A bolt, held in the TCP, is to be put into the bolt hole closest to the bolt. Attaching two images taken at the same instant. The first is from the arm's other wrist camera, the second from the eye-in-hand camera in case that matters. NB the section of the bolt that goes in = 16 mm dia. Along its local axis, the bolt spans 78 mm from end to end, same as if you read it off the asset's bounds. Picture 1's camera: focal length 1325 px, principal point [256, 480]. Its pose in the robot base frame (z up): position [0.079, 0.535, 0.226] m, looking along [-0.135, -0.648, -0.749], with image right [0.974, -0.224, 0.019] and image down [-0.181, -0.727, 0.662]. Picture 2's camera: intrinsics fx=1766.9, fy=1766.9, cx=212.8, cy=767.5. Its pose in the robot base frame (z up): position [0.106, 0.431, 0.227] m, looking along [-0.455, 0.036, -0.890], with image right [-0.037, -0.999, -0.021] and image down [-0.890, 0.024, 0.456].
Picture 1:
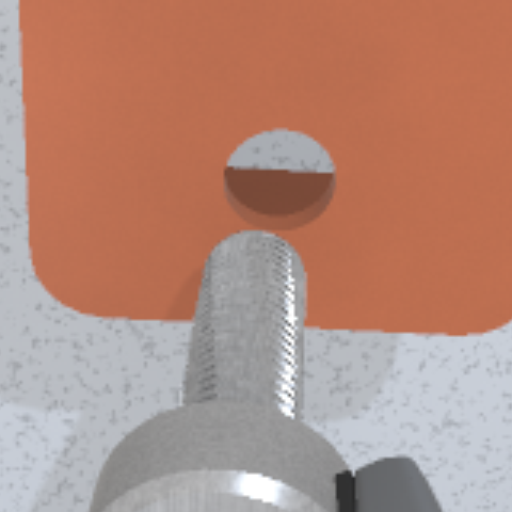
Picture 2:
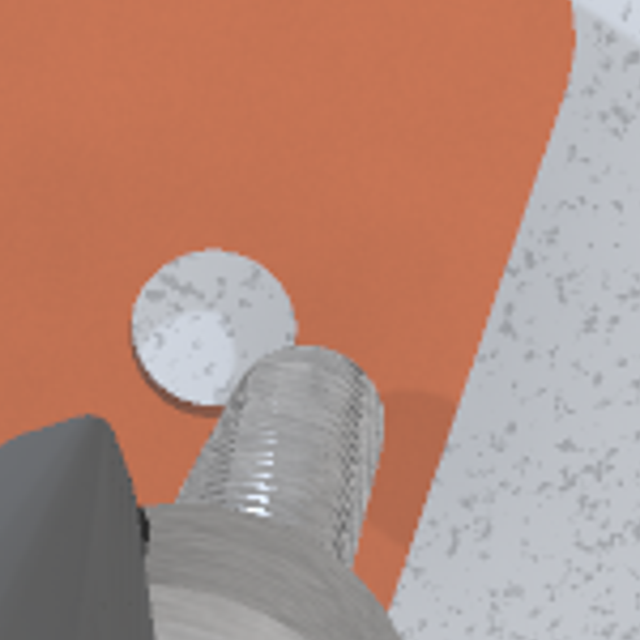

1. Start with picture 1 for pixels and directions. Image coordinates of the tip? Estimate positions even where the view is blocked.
[254, 276]
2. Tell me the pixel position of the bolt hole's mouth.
[279, 182]
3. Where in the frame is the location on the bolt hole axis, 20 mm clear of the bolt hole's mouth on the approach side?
[284, 251]
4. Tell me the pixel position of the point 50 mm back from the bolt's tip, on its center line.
[234, 453]
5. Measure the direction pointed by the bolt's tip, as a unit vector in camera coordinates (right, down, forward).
[0.05, -0.56, 0.83]
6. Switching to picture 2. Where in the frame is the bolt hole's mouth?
[213, 335]
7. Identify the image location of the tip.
[306, 420]
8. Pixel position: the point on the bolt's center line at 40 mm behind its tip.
[247, 578]
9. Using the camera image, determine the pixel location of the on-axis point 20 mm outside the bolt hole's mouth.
[208, 387]
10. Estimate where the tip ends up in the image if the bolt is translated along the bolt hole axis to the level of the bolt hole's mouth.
[304, 393]
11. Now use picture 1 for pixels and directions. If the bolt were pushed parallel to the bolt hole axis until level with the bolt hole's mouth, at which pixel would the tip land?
[253, 241]
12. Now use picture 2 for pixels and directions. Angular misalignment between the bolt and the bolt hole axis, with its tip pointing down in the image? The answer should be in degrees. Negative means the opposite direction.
-2
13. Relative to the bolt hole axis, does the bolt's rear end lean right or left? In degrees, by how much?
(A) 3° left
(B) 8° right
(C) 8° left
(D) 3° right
C
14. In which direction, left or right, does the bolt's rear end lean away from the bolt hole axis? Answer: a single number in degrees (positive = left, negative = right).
+8
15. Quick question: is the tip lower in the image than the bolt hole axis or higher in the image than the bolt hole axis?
lower
